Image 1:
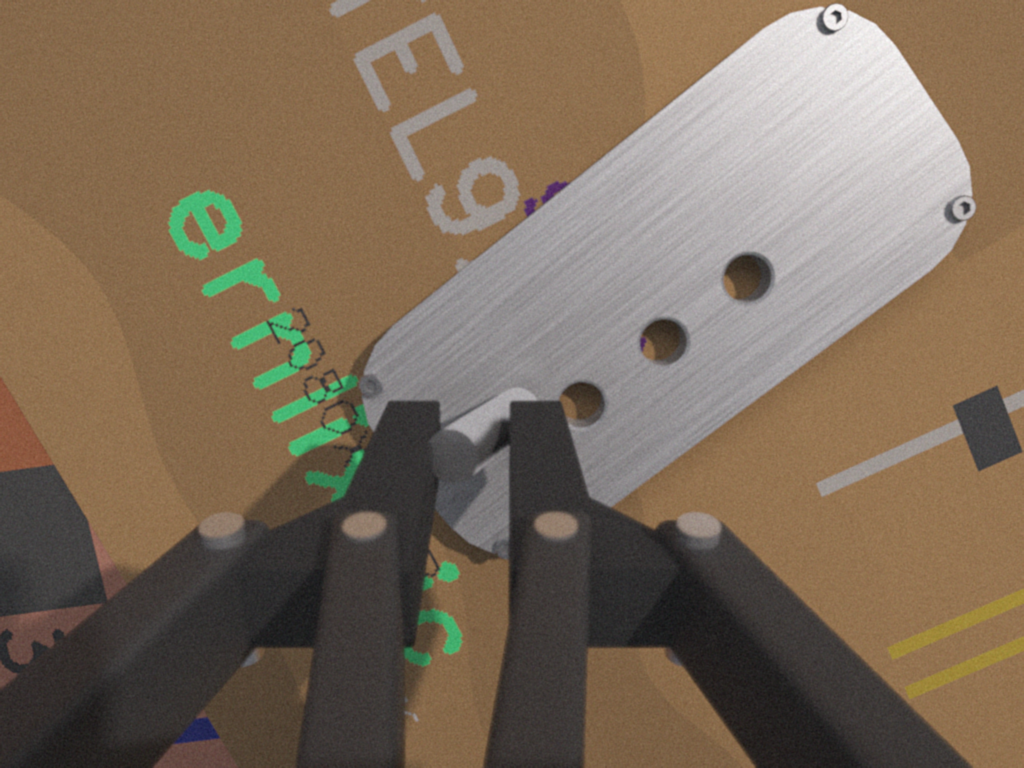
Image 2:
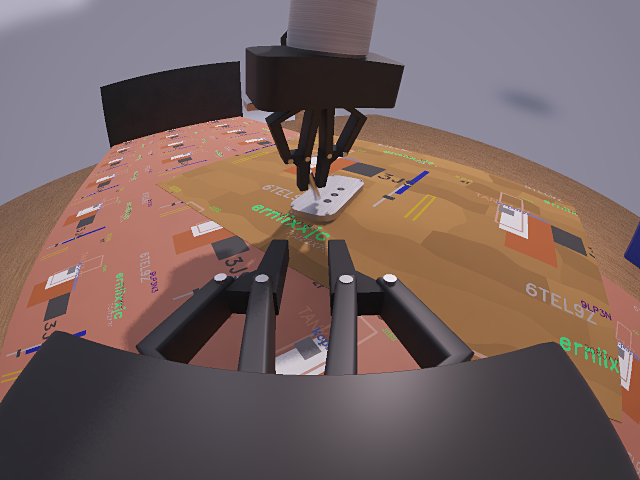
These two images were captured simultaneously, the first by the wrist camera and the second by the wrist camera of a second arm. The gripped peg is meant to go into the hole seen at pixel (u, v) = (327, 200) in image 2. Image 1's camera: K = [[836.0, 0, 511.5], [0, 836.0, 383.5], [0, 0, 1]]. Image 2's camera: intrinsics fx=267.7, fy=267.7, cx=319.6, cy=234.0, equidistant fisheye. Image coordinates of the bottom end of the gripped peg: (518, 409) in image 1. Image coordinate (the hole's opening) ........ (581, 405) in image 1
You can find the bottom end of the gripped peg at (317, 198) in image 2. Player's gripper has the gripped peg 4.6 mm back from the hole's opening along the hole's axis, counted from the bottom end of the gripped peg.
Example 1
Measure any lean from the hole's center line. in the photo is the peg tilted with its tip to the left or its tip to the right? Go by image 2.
right

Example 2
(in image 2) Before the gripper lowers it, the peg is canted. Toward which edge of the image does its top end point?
Left
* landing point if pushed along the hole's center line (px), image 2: (317, 202)
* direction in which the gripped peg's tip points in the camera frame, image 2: [0.27, 0.73, 0.62]

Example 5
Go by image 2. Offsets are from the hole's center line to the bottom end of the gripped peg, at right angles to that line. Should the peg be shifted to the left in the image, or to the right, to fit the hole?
It should be shifted to the right.

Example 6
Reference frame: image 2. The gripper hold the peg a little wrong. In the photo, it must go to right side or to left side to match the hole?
Right side
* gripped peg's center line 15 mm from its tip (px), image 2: (313, 185)
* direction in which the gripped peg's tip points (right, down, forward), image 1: [0.30, -0.18, 0.94]
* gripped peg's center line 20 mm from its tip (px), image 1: (477, 438)

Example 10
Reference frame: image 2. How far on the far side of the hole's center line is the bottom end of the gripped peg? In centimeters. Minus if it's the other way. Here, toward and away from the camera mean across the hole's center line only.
-0.44

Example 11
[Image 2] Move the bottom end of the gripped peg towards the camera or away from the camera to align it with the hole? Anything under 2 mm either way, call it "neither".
away

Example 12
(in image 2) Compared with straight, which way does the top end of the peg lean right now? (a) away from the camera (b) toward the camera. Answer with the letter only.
b

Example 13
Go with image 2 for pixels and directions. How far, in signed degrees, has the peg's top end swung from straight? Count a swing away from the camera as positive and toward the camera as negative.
-8°
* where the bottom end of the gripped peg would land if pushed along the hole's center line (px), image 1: (518, 403)

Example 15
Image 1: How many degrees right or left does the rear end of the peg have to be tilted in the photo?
18° right.

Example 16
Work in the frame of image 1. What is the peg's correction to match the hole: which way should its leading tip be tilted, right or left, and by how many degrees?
Left, 18 degrees
